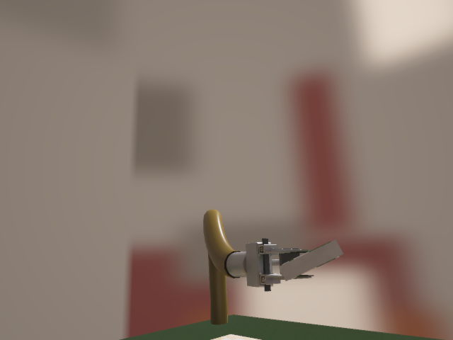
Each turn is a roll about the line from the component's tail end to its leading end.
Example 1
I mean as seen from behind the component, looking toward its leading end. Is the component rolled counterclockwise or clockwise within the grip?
Clockwise
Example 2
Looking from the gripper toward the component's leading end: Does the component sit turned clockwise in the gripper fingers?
Yes
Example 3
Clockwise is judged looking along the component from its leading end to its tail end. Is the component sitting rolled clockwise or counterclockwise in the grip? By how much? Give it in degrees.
Counterclockwise, 23°
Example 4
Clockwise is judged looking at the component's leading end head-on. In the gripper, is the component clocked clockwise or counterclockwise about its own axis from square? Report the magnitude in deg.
Counterclockwise, 23°
